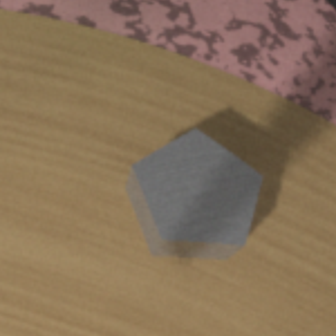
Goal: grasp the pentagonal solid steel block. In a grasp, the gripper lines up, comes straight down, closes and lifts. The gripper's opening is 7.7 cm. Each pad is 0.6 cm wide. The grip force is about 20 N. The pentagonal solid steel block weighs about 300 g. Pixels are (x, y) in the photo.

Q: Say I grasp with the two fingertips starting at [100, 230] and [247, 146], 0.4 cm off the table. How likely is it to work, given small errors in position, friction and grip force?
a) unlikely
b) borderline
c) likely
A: c
